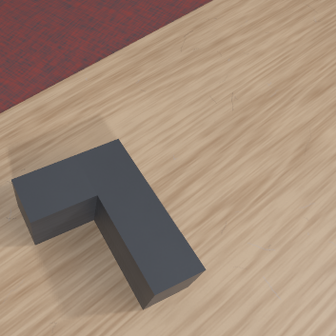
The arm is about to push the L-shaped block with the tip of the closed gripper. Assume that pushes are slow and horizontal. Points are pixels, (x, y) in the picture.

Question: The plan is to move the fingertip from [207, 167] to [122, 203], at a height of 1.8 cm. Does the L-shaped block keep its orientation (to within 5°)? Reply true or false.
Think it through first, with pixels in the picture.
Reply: In the picture, it goes mostly left.
The center of mass is at [106, 214]. Projected to the push's height, it's at [107, 209].
The push's line passes through the center of mass.
Pushing left, through the center of mass, slides it with almost no turn.
Answer: true
